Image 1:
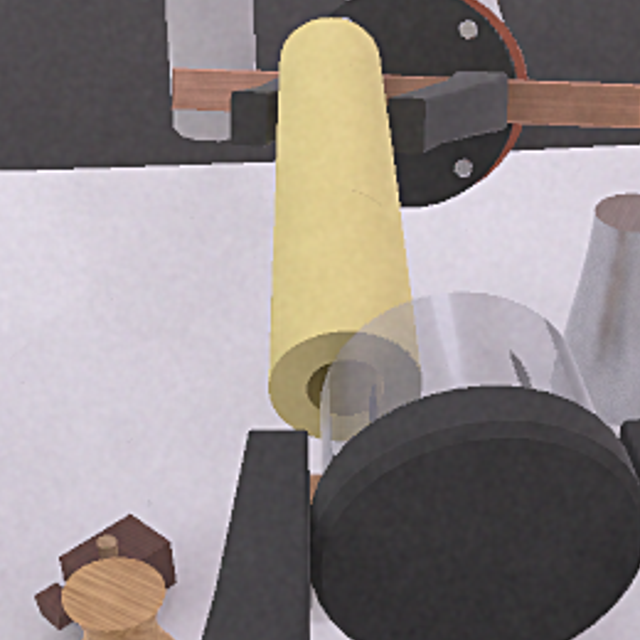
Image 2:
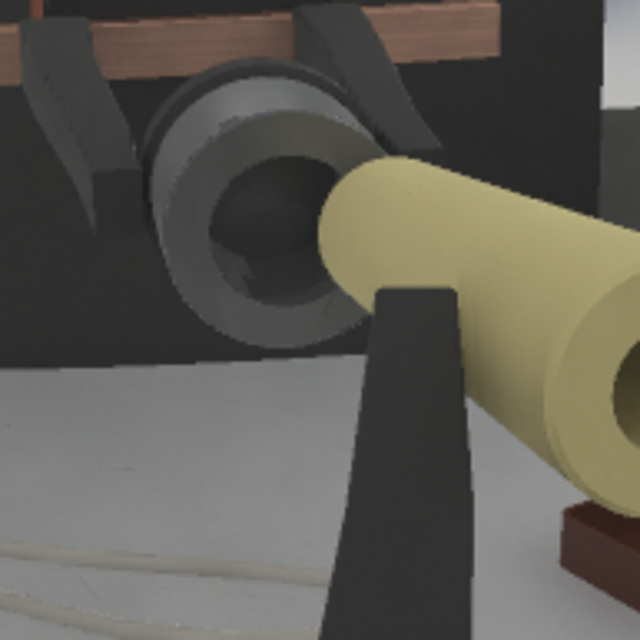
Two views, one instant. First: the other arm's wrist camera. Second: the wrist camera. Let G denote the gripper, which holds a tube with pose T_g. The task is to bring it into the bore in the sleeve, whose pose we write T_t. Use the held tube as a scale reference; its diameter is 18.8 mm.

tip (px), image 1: [345, 388]
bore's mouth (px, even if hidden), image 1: [451, 403]
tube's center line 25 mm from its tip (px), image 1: [339, 265]
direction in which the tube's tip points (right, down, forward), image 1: [0.00, 0.48, -0.88]
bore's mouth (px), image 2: [288, 232]
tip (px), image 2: [393, 232]
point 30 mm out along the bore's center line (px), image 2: [333, 314]
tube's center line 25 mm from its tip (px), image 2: [444, 261]
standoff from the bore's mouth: 3.6 mm
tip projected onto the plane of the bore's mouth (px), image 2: [387, 224]
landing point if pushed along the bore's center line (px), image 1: [346, 405]
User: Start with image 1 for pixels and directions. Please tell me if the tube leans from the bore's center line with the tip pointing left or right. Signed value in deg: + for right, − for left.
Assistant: -1
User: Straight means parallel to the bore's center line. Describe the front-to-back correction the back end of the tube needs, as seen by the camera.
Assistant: Leaning away from the camera
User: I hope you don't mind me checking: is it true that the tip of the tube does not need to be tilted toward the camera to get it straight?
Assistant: No
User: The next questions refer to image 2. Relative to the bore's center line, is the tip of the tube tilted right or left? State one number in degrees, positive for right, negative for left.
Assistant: 0
